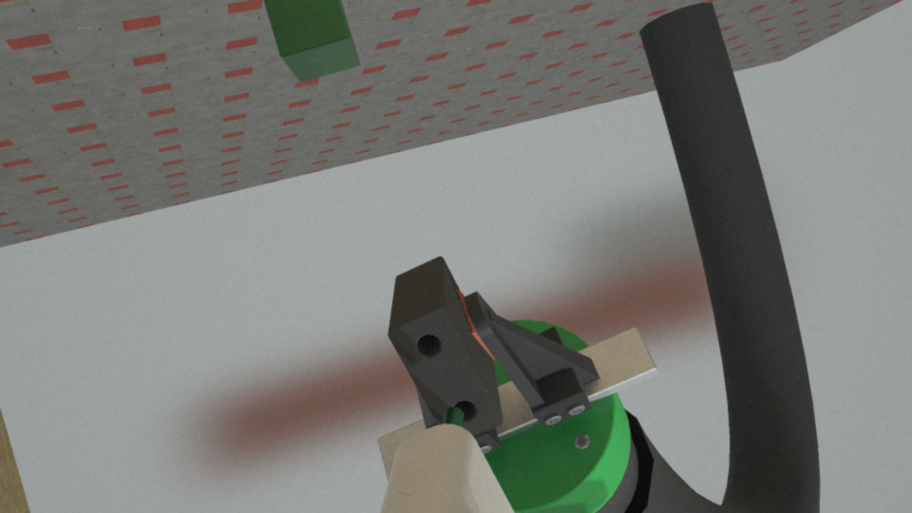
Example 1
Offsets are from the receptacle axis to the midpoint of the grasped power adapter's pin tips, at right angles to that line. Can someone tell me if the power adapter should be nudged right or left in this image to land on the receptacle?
It should be nudged left.
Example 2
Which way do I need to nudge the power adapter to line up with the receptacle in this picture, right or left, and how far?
Left, 5 mm
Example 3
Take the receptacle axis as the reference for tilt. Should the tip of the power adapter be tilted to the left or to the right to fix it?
The tip should be tilted to the left.
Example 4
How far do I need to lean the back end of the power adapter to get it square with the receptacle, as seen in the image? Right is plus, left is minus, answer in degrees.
5.9°
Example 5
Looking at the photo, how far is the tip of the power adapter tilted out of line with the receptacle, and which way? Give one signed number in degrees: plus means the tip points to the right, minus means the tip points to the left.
5.9°
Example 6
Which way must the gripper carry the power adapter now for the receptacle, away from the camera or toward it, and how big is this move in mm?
Toward the camera, 13 mm.
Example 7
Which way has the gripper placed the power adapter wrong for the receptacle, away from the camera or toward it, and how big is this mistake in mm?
Away from the camera, 13 mm.
